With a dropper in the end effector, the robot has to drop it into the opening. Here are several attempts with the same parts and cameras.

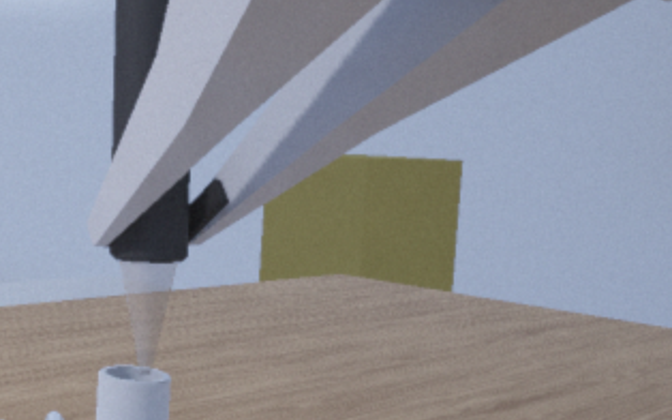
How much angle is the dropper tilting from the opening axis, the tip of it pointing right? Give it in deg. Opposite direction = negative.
2
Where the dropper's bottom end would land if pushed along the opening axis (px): [145, 378]

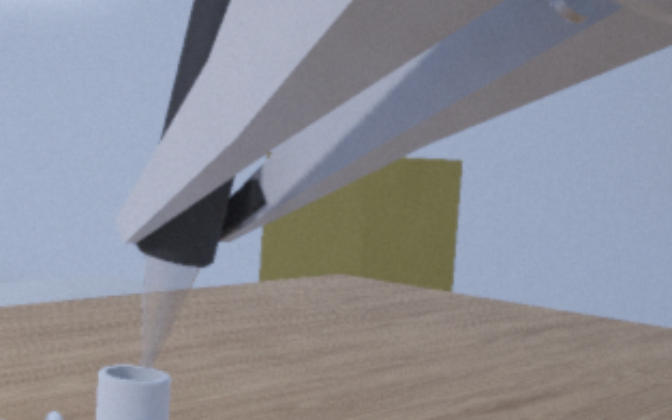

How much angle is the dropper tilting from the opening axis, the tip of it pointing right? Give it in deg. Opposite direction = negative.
-10
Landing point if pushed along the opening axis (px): [145, 378]

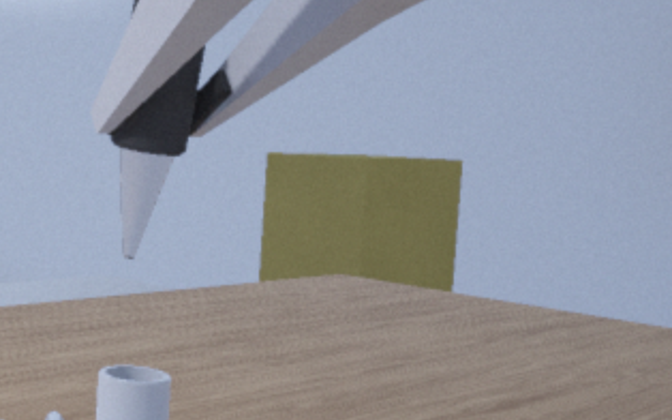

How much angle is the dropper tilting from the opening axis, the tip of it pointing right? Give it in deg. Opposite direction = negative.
-7
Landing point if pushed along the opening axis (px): [122, 366]

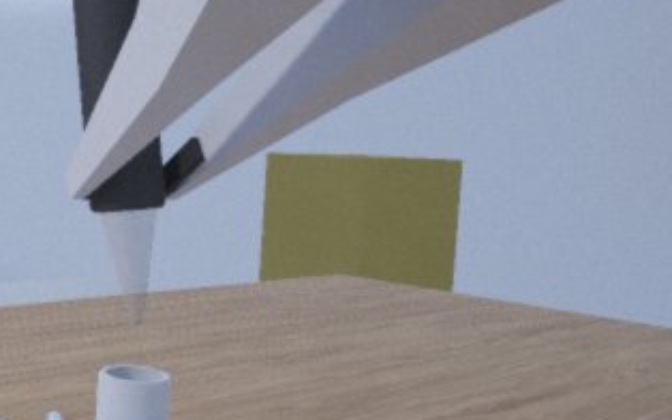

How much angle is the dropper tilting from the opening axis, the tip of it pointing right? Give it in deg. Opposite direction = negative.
8
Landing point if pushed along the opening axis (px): [134, 373]

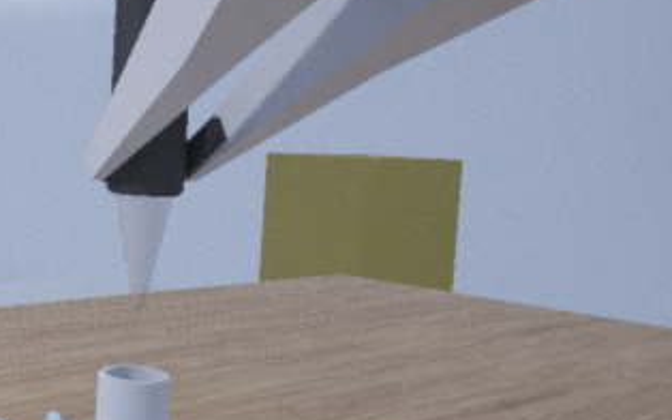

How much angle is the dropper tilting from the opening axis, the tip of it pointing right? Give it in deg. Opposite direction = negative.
0
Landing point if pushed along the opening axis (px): [134, 373]

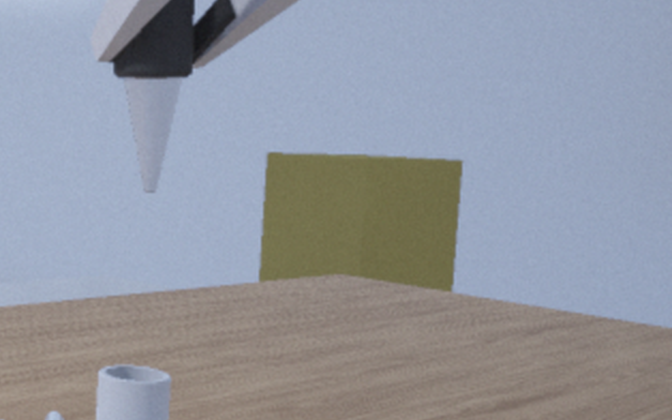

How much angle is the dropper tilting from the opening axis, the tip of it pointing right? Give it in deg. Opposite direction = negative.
2
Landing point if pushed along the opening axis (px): [139, 375]

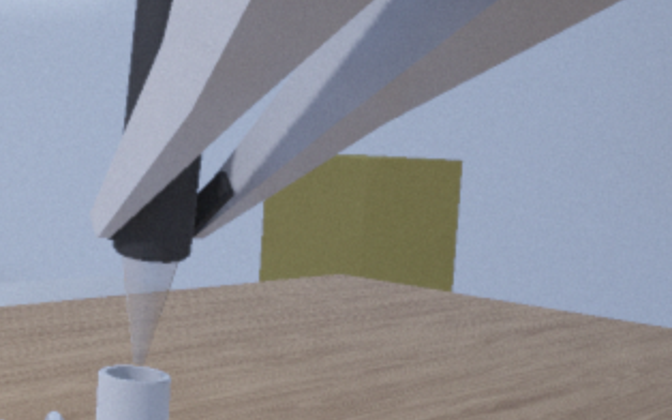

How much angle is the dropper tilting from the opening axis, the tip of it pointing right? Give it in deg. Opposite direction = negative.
-3
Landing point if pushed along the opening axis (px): [138, 375]

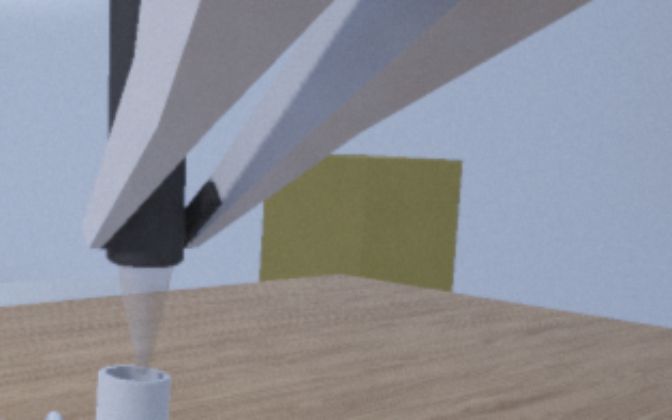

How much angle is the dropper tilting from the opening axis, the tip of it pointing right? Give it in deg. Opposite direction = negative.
2
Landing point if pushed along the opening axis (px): [142, 373]
